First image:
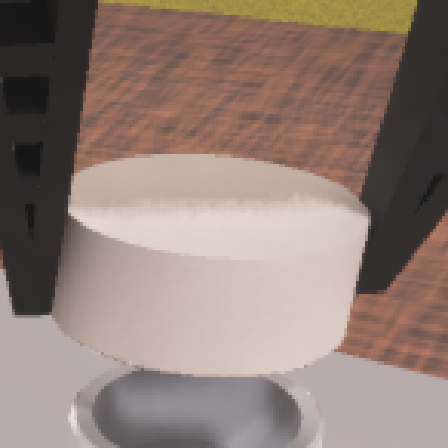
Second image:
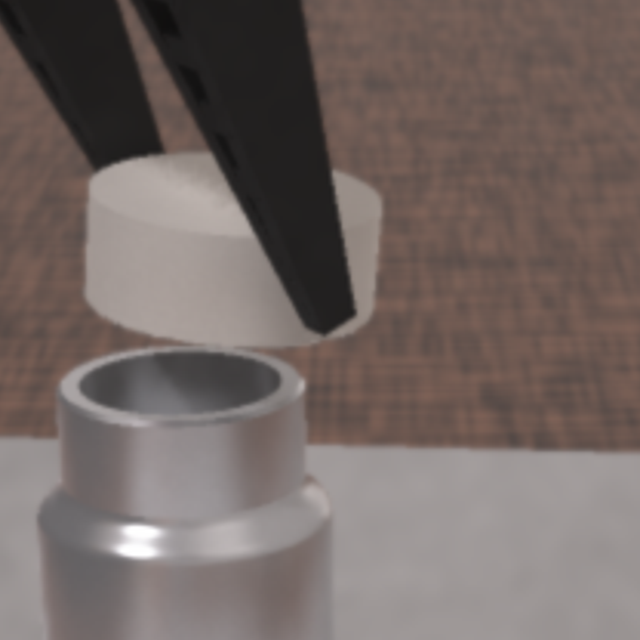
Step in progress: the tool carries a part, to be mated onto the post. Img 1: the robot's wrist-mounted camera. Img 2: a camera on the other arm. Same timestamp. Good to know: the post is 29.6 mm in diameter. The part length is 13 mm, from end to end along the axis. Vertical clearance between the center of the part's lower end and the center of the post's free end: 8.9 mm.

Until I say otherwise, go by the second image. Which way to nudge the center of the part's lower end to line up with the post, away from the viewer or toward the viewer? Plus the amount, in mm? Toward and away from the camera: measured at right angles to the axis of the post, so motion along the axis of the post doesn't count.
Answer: toward, 2.8 mm
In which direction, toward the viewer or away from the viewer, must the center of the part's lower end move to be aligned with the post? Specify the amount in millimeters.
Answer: toward, 2.8 mm
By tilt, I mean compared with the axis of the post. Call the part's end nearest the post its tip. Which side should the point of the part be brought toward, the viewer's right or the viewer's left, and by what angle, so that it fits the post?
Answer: The viewer's right, 4.8°
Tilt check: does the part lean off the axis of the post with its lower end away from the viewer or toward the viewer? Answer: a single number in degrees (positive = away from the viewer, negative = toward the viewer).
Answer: 1.8
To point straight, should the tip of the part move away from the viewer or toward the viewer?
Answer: toward
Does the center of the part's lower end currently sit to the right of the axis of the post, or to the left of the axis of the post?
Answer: right
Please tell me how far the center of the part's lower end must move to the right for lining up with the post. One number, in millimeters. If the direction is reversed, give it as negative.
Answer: -6.1
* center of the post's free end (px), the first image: [195, 412]
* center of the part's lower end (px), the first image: [194, 315]
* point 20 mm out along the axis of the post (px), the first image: [213, 248]
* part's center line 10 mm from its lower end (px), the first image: [208, 229]
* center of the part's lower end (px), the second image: [229, 300]
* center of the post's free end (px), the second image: [180, 382]
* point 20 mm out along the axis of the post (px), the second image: [174, 216]
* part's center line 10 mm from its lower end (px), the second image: [233, 218]
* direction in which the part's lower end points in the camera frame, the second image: [-0.06, 0.90, 0.43]
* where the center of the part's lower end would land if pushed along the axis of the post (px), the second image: [231, 373]
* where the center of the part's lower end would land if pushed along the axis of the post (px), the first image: [187, 384]
